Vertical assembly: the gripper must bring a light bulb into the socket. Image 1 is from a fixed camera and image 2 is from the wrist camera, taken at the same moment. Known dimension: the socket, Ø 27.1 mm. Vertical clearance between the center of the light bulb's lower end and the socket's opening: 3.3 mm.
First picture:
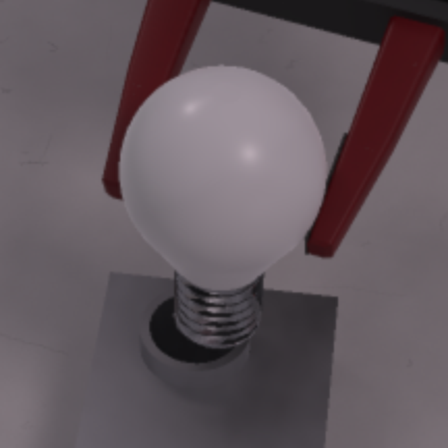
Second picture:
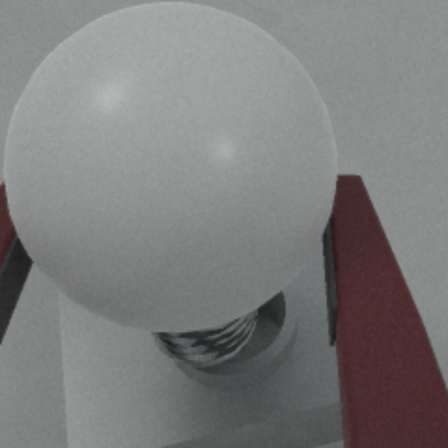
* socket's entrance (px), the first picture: [195, 327]
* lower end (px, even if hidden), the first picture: [217, 317]
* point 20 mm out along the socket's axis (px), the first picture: [197, 282]
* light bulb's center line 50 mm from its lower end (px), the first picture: [222, 194]
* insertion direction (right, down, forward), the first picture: [-0.06, 0.58, 0.81]
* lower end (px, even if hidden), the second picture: [203, 316]
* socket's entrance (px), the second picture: [229, 309]
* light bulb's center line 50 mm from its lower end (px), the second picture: [180, 194]
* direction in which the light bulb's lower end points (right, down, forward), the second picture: [0.00, 0.61, 0.79]
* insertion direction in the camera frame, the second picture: [0.02, 0.63, 0.78]
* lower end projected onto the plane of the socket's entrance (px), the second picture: [204, 322]
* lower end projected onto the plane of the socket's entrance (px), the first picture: [217, 324]
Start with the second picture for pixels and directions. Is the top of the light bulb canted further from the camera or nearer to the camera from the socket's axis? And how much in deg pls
nearer, 1°
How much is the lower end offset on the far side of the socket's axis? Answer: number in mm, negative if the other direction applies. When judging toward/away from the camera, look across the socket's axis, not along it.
-2.1
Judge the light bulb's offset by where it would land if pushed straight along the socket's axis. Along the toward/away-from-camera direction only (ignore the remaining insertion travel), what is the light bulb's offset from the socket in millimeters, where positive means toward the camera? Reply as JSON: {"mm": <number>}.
{"mm": 2.1}
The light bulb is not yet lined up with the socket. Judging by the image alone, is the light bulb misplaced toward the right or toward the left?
Toward the left
